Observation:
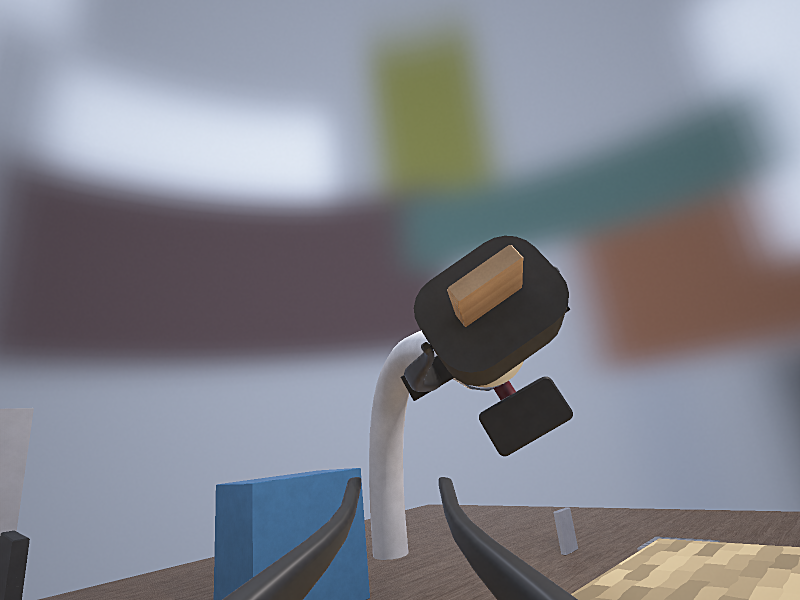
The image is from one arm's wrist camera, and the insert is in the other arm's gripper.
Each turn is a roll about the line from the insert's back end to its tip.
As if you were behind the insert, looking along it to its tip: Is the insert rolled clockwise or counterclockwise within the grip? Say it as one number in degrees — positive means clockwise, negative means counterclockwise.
5
